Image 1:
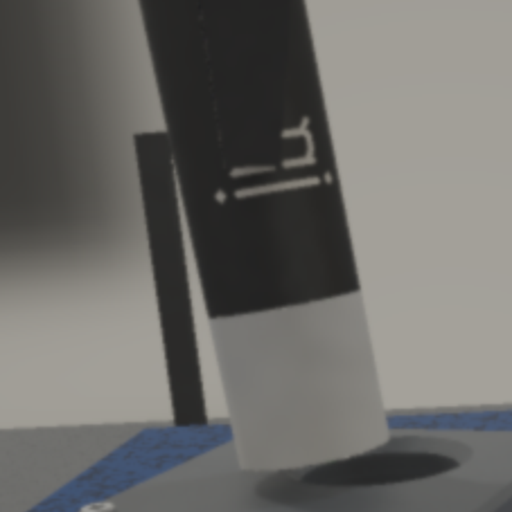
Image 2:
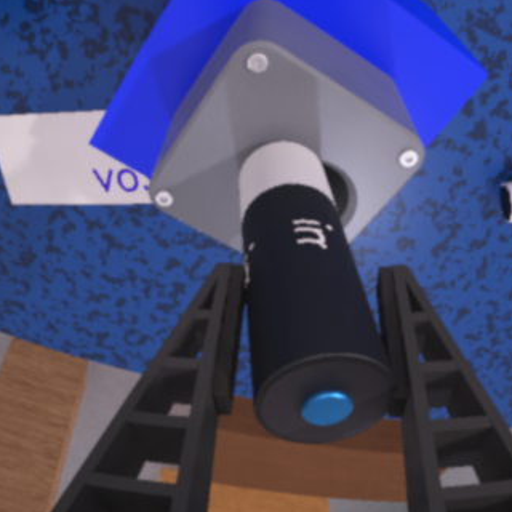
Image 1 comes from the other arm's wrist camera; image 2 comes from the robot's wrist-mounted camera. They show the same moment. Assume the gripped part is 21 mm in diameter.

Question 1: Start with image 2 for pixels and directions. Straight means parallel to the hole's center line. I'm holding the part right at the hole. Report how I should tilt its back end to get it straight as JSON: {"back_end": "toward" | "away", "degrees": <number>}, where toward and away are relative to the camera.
{"back_end": "away", "degrees": 5}
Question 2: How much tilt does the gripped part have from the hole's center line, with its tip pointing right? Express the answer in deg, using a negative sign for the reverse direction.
-5
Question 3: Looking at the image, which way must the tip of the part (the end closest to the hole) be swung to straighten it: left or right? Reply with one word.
right
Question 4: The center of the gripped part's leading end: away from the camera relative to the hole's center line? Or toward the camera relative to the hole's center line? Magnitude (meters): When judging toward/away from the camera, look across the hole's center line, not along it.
toward, 0.0097 m
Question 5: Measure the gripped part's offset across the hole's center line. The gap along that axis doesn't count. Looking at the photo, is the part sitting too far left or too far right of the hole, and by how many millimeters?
Too far left, 5.7 mm
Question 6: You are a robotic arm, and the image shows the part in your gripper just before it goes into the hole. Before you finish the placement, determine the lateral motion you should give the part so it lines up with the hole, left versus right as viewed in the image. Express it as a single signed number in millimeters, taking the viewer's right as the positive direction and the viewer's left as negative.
+5.7 mm
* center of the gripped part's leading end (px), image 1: (315, 454)
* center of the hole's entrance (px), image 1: (379, 459)
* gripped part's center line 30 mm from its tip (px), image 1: (271, 237)
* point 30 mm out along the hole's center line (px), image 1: (359, 251)
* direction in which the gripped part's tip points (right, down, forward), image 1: [0.18, 0.96, 0.21]
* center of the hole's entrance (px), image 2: (305, 203)
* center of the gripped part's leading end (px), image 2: (281, 180)
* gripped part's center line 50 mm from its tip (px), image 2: (308, 315)
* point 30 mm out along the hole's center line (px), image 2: (310, 281)
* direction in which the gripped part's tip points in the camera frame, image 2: [-0.12, -0.38, 0.91]
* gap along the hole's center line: 0.0035 m
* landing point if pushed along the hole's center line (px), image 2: (281, 172)
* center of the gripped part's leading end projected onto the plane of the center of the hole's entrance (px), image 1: (318, 478)
